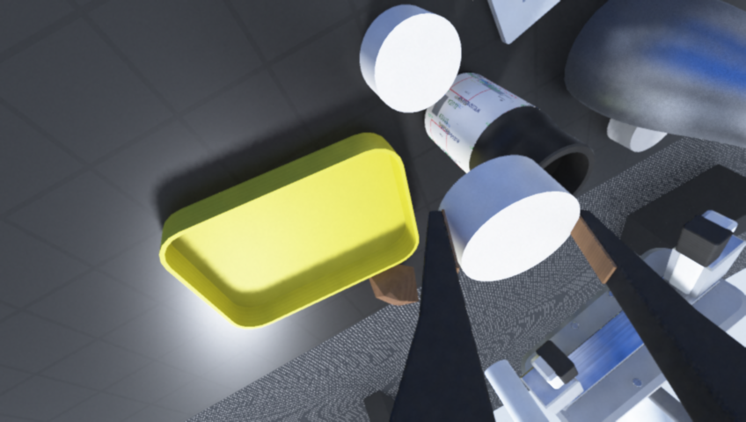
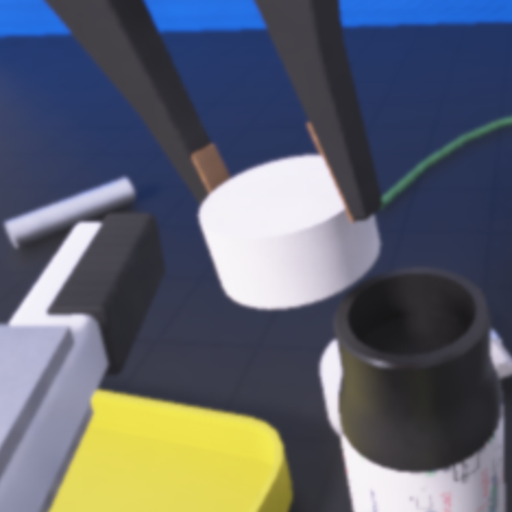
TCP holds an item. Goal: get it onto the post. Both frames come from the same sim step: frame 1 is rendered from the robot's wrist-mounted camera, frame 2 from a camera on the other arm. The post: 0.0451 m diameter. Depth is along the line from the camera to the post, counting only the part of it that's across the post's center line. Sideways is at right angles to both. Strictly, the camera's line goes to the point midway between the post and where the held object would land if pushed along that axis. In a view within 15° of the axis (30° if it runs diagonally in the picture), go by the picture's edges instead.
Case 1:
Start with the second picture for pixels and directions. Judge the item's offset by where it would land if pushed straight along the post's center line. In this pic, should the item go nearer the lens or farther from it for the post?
Nearer
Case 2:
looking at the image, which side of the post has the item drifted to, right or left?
left
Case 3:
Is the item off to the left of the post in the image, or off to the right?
It's off to the left.
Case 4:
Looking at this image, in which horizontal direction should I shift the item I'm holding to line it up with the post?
To the right.
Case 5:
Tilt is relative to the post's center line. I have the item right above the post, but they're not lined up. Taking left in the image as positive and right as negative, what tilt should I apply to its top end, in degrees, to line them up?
-5°
